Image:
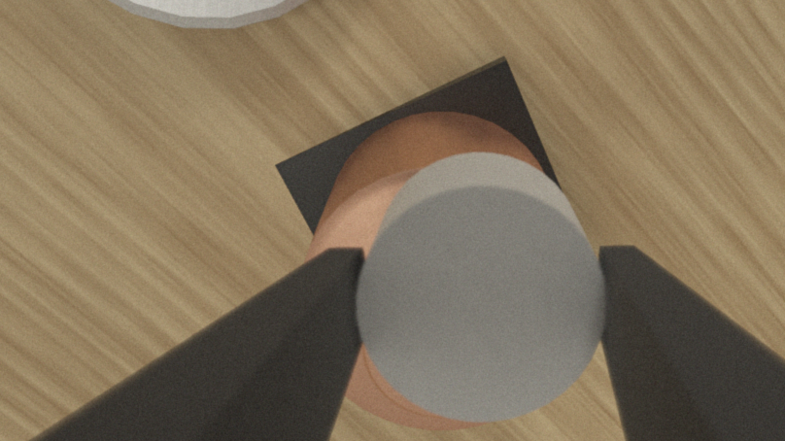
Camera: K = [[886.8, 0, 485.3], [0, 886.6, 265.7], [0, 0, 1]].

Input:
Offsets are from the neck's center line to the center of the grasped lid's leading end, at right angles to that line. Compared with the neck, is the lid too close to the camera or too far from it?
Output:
Too close
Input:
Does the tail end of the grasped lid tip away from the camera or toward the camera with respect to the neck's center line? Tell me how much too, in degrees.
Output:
toward, 5°
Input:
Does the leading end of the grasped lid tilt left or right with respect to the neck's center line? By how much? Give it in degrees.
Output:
right, 2°
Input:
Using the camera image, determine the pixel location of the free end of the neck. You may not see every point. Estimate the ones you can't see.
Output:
x=444, y=348
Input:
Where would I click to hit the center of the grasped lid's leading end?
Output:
x=479, y=254
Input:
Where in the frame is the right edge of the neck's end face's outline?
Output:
x=522, y=343
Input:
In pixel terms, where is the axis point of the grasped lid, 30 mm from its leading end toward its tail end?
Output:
x=481, y=306
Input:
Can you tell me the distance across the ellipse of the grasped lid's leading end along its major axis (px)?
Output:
205 px
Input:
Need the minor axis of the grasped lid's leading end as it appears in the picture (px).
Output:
196 px
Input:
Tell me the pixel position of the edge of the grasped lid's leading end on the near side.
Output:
x=475, y=152
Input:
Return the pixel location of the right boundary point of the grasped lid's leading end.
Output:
x=582, y=249
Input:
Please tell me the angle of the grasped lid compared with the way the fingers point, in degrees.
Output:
2°
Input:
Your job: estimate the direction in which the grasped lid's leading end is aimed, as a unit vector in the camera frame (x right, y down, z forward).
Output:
[-0.01, -0.28, 0.96]
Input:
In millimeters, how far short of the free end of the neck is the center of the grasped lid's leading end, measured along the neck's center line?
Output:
8.1 mm
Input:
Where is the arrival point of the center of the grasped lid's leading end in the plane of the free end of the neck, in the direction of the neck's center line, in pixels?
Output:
x=478, y=239
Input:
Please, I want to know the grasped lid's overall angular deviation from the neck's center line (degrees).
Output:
5°
